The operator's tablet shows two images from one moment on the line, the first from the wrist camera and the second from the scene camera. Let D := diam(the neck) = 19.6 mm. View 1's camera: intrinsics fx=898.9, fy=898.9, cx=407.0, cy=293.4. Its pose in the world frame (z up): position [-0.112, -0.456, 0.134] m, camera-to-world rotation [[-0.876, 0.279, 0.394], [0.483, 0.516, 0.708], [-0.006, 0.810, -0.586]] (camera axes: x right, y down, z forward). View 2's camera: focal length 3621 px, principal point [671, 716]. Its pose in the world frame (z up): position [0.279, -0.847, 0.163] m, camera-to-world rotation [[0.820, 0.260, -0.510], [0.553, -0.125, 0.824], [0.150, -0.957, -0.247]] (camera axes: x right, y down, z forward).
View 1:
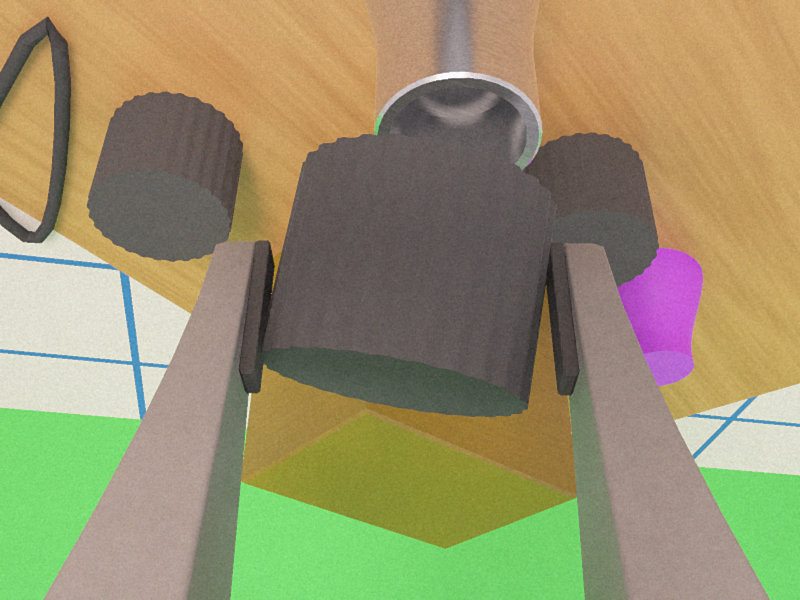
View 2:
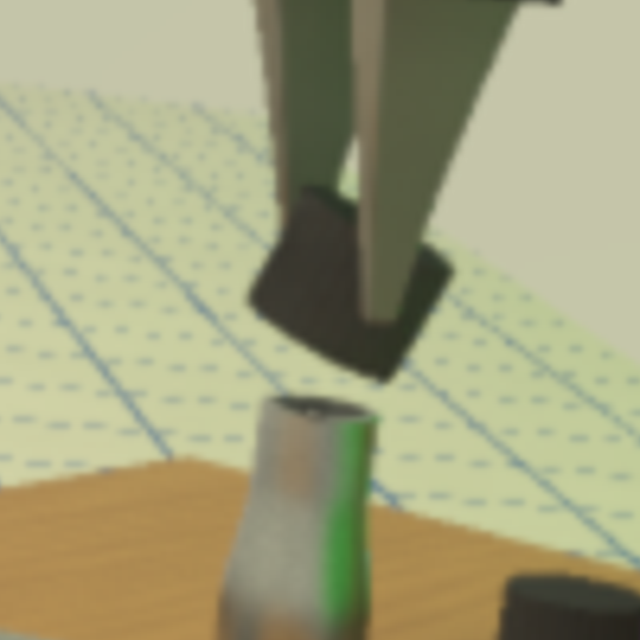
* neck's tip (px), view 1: [457, 140]
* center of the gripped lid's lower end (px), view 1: [428, 195]
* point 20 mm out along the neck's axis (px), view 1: [463, 278]
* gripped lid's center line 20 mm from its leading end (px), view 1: [393, 378]
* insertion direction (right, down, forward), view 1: [0.01, -0.81, 0.59]
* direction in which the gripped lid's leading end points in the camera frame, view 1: [0.18, -0.94, 0.28]
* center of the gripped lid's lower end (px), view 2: [319, 339]
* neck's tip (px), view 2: [320, 406]
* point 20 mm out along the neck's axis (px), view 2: [336, 284]
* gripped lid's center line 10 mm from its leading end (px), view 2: [349, 285]
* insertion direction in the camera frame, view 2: [-0.15, 0.96, 0.25]
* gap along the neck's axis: 11.5 mm
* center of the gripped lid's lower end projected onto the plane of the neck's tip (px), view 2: [310, 409]
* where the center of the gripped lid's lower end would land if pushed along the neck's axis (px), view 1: [427, 119]

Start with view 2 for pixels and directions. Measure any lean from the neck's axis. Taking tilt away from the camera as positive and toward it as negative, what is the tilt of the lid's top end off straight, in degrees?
-2°

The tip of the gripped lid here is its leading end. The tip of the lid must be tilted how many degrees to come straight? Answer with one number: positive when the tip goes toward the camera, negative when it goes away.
+2°

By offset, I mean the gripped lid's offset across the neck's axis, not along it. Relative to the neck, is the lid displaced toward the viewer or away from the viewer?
Toward the viewer

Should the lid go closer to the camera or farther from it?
Farther

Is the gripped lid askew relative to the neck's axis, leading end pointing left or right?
left

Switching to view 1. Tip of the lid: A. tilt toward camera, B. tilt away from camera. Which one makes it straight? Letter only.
B
